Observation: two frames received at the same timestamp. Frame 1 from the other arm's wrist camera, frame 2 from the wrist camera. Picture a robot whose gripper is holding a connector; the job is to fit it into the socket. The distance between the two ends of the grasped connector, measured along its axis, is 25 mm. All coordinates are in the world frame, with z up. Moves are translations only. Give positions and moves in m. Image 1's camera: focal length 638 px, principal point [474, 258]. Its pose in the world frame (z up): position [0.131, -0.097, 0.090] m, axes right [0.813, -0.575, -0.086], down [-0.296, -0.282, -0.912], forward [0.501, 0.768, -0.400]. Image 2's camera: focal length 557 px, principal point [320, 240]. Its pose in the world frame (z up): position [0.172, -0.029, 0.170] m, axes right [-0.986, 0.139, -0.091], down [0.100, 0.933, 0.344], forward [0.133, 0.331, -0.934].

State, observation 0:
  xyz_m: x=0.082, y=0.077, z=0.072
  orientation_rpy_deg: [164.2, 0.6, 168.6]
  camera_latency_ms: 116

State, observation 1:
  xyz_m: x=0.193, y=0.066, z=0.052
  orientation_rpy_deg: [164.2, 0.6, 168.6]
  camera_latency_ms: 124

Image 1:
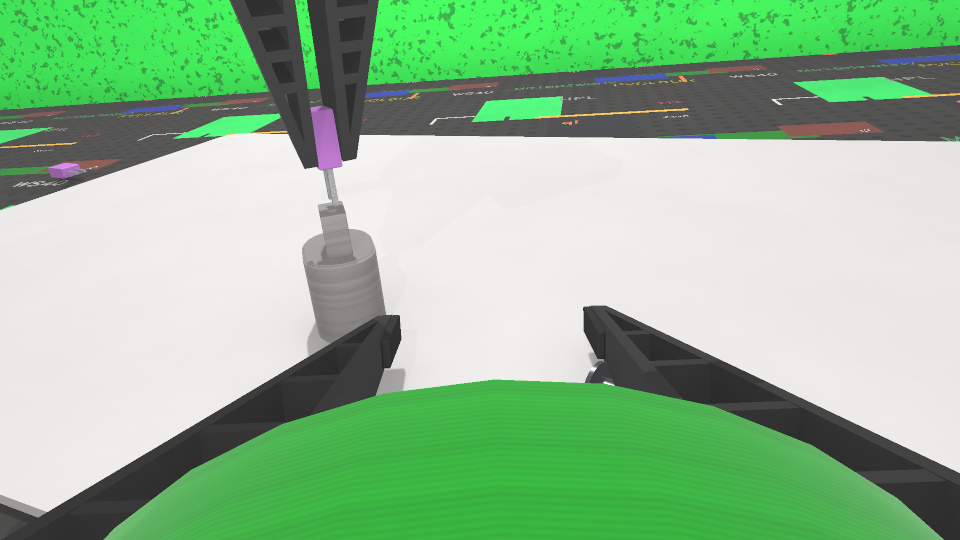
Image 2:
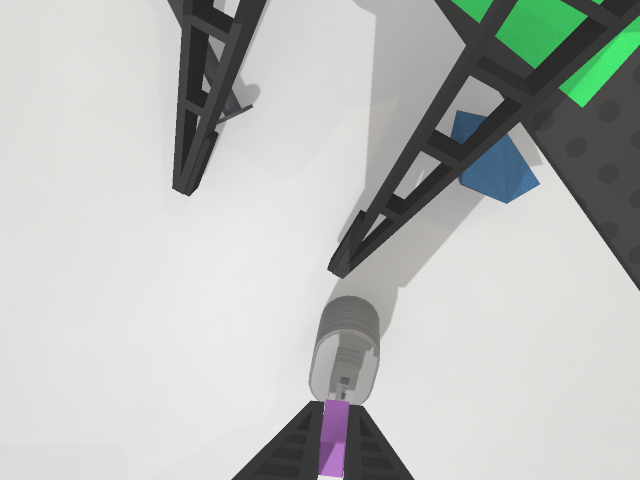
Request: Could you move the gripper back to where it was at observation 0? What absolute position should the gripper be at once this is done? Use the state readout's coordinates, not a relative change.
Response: x=0.082, y=0.077, z=0.072
